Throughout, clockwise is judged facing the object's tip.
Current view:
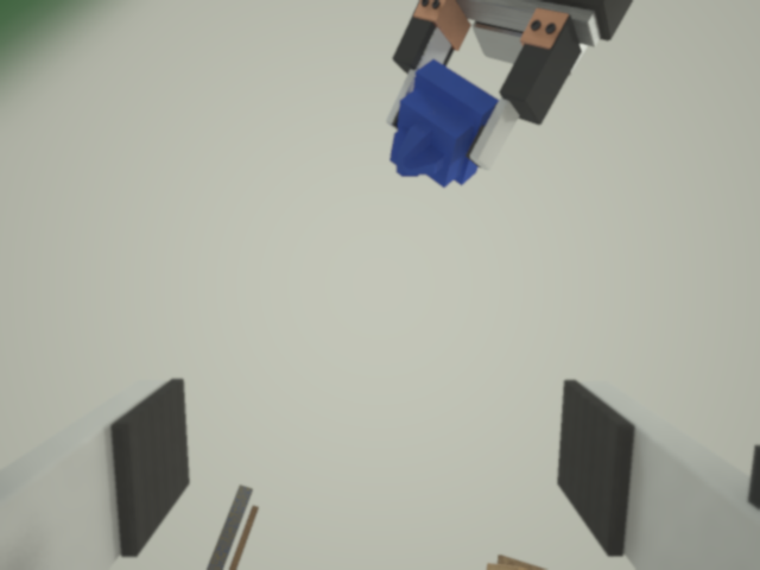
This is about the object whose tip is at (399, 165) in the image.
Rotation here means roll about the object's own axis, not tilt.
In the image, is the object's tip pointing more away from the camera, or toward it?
Toward

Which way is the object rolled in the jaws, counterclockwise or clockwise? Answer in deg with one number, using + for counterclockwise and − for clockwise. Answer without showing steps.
-14.9

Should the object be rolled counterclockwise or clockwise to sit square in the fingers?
Counterclockwise
